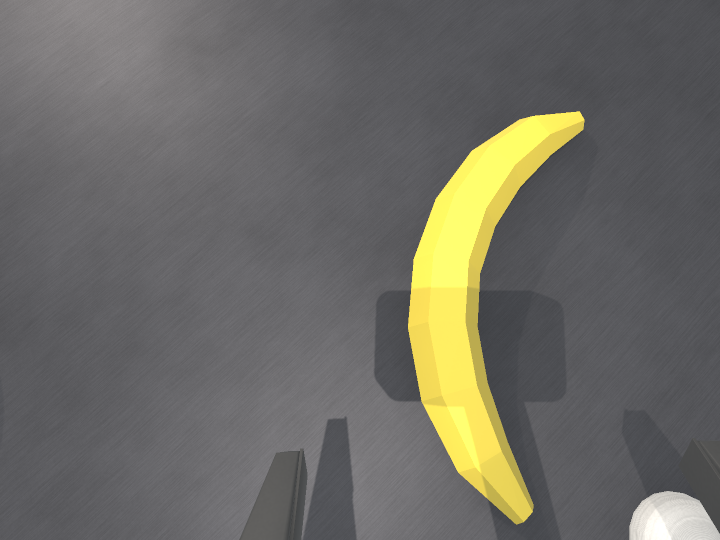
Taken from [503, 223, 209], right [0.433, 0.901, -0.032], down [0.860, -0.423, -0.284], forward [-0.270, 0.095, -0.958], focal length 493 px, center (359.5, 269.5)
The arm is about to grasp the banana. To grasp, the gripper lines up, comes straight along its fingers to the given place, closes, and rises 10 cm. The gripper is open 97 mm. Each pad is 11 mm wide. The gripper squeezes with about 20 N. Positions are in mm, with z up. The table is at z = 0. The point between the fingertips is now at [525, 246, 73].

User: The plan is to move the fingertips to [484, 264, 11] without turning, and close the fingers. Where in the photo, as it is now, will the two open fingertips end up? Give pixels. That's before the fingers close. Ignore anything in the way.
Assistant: [327, 330] and [568, 323]

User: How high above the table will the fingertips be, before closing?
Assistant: 11 mm

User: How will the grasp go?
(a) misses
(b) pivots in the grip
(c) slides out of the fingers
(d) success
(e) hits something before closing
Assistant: d

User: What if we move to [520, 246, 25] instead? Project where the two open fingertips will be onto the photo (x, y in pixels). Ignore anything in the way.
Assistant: [319, 437] and [594, 429]

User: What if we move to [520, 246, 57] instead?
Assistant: [306, 441] and [642, 432]

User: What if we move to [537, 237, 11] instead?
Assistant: [321, 489] and [585, 483]

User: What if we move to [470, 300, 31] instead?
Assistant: [391, 247] and [648, 237]
